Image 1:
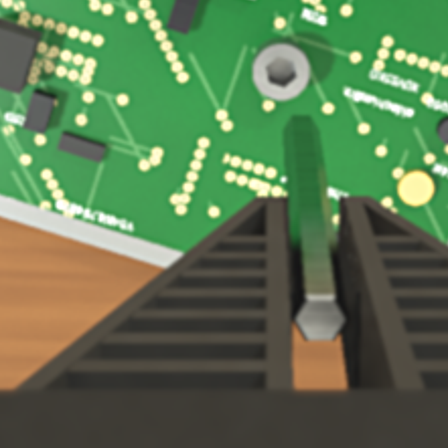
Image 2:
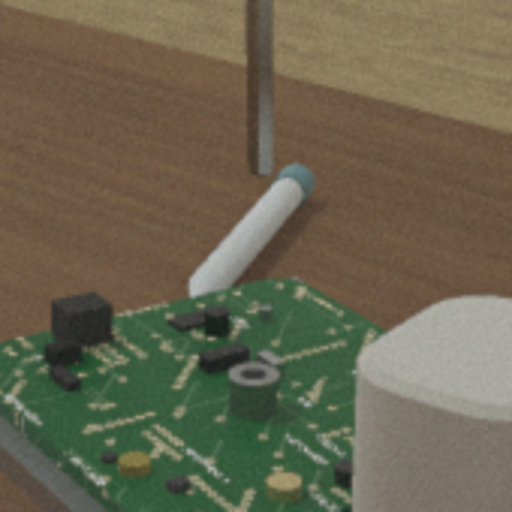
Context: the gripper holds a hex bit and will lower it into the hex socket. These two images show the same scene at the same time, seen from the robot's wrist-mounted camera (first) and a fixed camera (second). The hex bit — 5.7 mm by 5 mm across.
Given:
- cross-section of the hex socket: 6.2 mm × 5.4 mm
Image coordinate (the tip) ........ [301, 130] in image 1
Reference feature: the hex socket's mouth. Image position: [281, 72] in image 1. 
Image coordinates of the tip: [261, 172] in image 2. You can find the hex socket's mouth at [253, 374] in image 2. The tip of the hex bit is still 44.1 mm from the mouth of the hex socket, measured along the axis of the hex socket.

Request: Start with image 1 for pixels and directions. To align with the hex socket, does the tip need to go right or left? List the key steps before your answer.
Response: Tip at [301, 130], hex socket at [281, 72]
Gap along the axis ≈ 44.1 mm
Pushed straight in, it lands at [289, 74]
Its miss has a component of 8.6 px right
Scale that way ≈ 5.39 px/mm
Offset = 8.6 / 5.39 = 1.6 mm
Answer: left
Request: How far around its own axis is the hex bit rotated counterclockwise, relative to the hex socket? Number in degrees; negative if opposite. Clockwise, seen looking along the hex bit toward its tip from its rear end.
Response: 19
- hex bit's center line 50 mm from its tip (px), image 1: [311, 231]
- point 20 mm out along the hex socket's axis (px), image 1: [285, 94]
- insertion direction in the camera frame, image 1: [-0.02, -0.28, 0.96]
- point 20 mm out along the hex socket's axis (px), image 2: [255, 284]
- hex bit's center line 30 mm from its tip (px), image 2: [259, 20]
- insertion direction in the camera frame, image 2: [-0.03, 0.92, 0.40]
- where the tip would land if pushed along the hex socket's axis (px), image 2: [258, 376]
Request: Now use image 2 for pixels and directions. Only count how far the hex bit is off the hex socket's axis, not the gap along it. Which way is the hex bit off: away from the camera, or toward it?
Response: toward
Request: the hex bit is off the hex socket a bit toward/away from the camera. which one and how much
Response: toward, 1.3 mm
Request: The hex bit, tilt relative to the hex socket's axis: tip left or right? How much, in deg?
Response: right, 1 degree
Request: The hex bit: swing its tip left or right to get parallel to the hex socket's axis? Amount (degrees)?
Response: left, 1 degree
